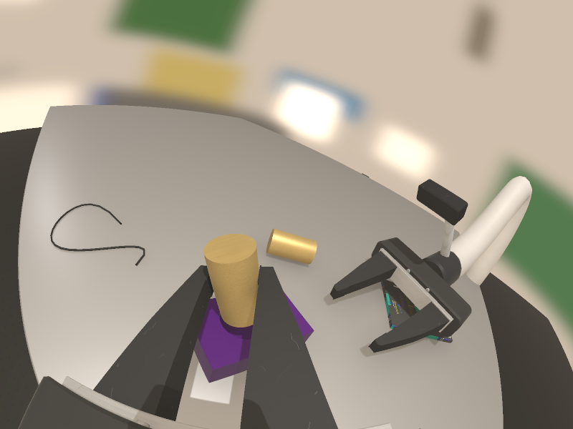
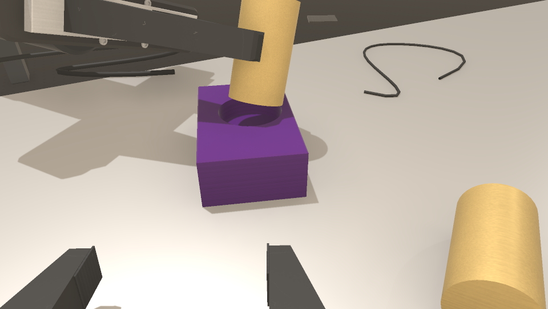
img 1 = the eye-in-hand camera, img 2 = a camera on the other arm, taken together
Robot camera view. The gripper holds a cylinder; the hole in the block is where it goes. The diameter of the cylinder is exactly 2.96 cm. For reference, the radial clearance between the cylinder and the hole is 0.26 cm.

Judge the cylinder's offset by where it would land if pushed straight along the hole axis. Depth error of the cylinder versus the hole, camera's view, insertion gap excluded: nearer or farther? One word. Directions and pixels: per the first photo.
farther

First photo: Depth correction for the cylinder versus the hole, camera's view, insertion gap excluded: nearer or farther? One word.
nearer

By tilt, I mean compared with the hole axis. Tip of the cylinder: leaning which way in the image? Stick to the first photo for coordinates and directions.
Right

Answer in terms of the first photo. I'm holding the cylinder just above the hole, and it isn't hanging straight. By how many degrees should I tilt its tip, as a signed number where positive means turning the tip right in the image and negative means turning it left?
-20°

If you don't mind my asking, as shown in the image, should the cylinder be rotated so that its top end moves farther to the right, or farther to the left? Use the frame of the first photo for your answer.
Its top end should move 20° farther to the right.

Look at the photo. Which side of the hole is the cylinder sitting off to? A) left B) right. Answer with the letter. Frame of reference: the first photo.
A

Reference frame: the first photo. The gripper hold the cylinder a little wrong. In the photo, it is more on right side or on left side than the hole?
Left side
